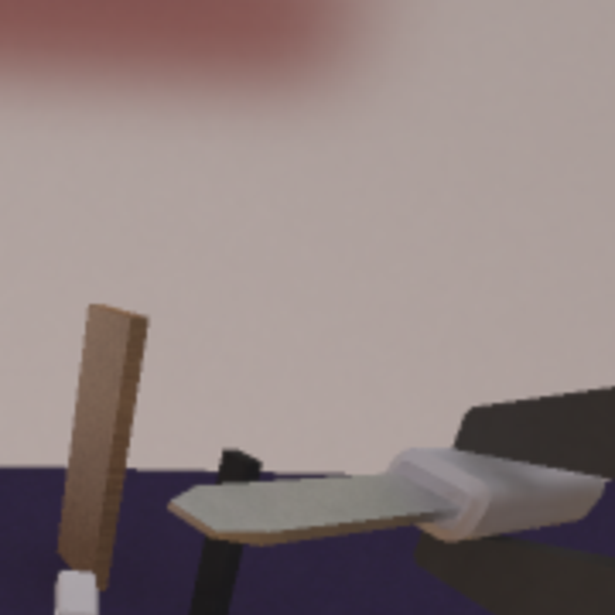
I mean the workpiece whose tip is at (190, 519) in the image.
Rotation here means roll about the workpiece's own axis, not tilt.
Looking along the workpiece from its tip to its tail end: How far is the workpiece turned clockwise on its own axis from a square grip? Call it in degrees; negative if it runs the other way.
14
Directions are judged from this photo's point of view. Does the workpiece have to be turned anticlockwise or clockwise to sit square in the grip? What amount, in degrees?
Anticlockwise, 14 degrees
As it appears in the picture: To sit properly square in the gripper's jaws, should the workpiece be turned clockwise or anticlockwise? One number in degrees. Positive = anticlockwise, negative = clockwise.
14
